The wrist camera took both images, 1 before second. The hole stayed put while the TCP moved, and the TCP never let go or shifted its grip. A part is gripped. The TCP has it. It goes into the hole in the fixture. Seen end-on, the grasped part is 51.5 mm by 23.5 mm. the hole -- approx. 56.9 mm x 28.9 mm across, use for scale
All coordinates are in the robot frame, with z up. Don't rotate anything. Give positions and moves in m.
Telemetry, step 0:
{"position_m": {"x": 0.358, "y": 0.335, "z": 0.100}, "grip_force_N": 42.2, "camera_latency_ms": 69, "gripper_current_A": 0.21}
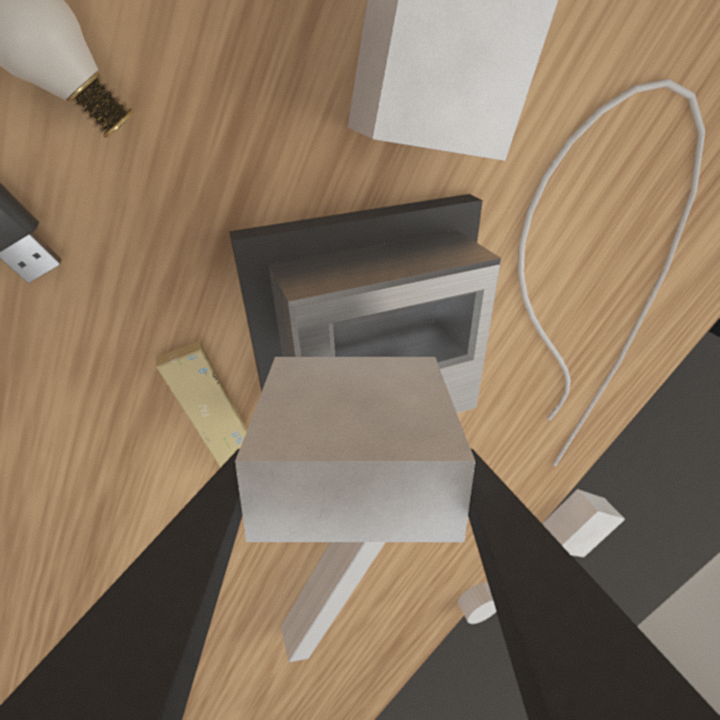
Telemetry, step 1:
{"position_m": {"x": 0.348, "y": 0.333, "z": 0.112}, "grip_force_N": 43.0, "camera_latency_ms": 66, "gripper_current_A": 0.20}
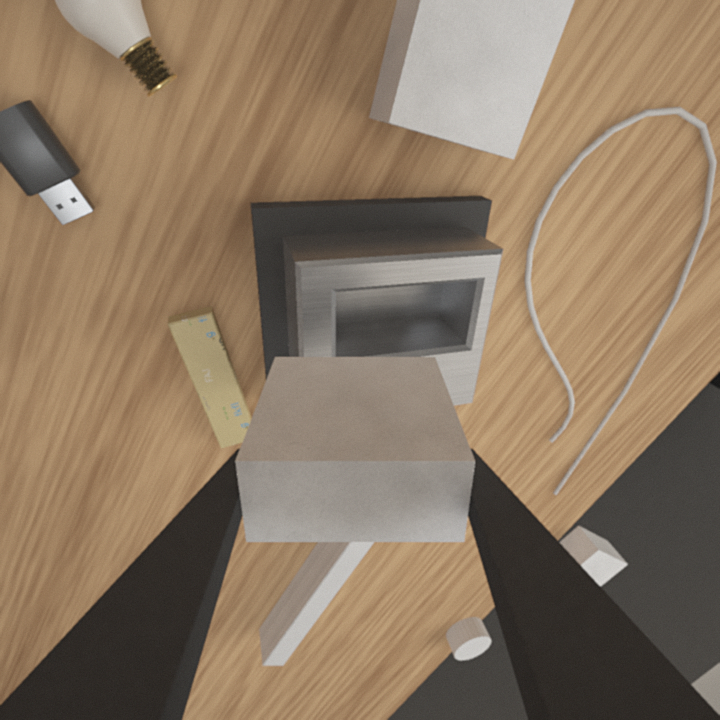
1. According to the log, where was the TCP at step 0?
{"x": 0.358, "y": 0.335, "z": 0.100}

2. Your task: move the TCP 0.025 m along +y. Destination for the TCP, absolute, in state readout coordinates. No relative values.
{"x": 0.348, "y": 0.358, "z": 0.112}
